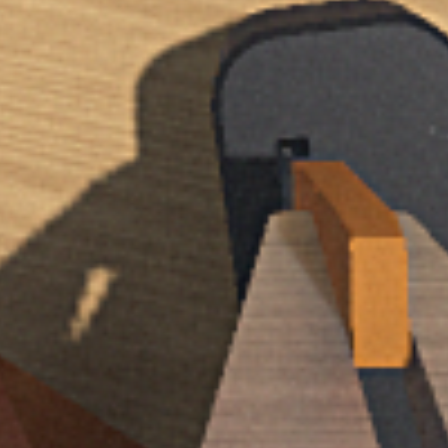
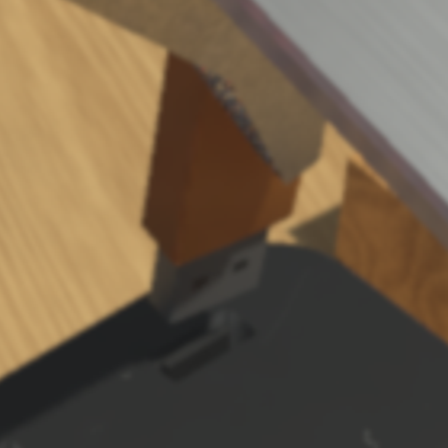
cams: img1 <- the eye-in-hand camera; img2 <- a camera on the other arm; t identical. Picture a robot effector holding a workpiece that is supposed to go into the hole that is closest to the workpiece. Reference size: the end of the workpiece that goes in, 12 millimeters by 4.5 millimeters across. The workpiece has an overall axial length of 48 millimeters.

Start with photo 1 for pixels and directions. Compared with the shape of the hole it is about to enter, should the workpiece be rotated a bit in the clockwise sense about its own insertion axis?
No

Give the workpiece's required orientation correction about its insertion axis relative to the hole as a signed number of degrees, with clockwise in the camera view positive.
-7°

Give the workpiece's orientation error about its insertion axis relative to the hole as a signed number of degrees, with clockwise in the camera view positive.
7°

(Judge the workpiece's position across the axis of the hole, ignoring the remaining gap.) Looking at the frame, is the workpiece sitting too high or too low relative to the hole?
Too low

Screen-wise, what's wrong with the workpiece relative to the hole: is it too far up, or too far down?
It's too far down on the screen.

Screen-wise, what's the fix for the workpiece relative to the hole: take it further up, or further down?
Take it further up on the screen.

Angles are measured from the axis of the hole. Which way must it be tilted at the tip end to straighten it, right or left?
right

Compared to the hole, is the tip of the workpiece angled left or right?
Left.
